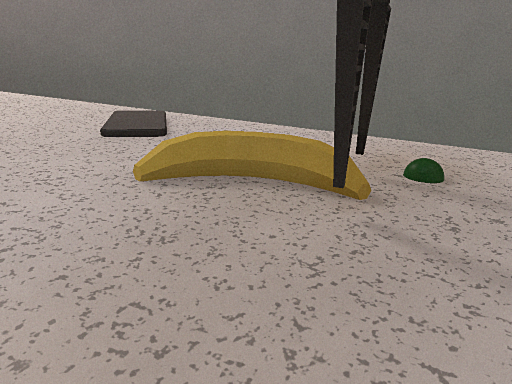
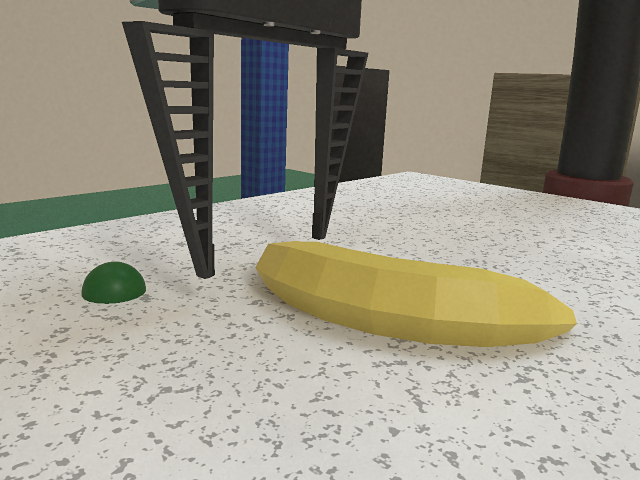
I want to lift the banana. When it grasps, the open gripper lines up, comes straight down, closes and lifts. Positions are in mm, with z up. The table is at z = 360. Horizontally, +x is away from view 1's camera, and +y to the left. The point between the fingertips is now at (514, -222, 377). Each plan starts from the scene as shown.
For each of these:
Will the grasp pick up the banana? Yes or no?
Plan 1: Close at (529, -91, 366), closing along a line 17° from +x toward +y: Yes
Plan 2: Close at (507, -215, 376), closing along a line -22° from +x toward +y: No
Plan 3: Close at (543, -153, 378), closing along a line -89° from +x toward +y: No
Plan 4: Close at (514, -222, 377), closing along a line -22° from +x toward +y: No
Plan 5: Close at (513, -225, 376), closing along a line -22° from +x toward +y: No
